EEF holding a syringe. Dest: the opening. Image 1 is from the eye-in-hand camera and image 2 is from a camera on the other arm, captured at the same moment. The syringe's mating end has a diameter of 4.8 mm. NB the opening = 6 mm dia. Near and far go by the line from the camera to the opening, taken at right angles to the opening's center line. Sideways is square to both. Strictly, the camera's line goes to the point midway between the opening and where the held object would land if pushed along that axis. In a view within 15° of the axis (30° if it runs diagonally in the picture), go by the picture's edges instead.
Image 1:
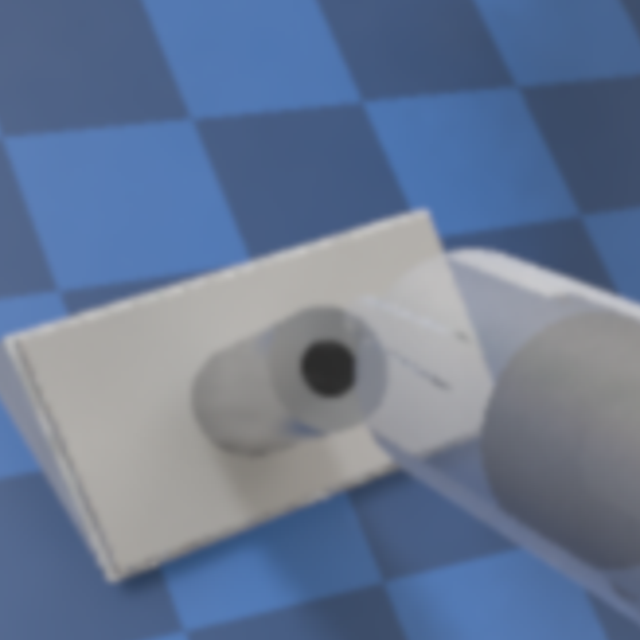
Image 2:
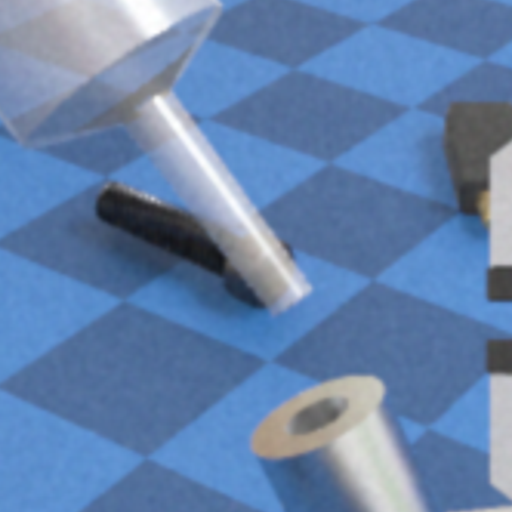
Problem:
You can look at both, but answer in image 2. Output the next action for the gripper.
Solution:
Swing the syringe's back end 11° right and 18° toward the camera, pivoting on its tip. Move the syringe 2.3 mm left and 2.4 mm away from the camera. Then slide it straight in.

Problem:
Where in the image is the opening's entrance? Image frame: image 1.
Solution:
(329, 368)

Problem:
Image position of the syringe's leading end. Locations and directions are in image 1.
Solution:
(363, 316)

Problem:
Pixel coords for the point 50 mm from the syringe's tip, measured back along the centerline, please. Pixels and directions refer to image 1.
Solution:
(629, 450)

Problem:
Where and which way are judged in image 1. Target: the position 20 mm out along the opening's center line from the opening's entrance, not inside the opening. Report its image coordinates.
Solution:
(410, 336)

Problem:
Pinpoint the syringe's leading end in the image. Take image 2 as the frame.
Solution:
(293, 302)

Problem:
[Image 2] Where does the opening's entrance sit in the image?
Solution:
(317, 415)

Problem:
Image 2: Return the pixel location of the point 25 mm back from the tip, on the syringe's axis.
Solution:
(109, 57)

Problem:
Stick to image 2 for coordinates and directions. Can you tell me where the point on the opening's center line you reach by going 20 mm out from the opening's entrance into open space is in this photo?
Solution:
(219, 215)

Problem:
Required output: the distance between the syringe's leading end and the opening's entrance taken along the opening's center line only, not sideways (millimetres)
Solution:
11.1 mm

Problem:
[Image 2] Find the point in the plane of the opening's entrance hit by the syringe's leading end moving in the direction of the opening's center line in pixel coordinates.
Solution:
(346, 413)

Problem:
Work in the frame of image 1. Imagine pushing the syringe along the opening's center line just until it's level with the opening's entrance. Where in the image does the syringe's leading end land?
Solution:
(320, 335)
